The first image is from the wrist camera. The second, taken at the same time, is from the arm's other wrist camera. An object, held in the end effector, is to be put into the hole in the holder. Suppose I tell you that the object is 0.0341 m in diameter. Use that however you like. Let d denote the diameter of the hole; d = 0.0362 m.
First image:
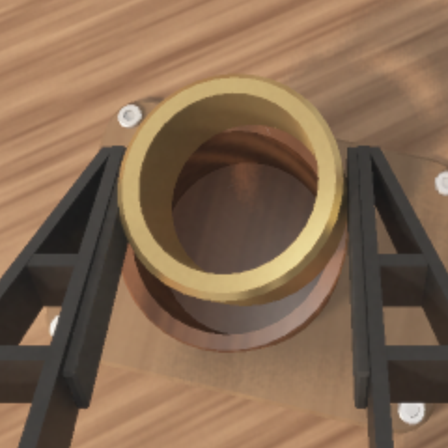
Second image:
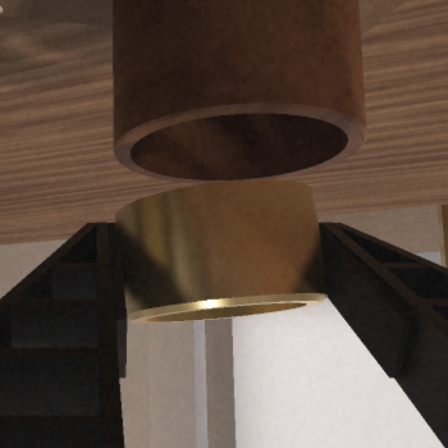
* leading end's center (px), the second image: [212, 207]
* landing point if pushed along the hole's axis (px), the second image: [210, 157]
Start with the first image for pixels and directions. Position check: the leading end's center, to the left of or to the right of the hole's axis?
right
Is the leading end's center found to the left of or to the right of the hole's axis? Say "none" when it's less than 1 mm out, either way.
right
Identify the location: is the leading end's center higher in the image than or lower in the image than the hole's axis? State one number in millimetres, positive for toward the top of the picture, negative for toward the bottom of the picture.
3.3
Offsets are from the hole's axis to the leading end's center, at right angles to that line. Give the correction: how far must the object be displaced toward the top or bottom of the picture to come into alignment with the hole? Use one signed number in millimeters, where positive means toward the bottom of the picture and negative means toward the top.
+3.3 mm
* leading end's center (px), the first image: [249, 201]
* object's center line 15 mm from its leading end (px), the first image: [232, 184]
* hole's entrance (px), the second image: [235, 151]
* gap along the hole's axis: 8.9 mm
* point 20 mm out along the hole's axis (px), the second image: [239, 267]
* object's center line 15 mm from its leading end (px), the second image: [222, 292]
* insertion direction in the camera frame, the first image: [0.00, 0.35, 0.94]
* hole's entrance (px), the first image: [232, 227]
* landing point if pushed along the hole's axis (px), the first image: [253, 209]
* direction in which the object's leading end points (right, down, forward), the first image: [0.09, 0.35, 0.93]
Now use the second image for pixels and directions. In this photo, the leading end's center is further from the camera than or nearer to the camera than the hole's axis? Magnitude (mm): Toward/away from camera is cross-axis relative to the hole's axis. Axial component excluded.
further, 2.5 mm
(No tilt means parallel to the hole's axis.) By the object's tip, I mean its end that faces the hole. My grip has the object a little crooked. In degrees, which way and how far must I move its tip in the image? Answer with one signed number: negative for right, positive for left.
-5°
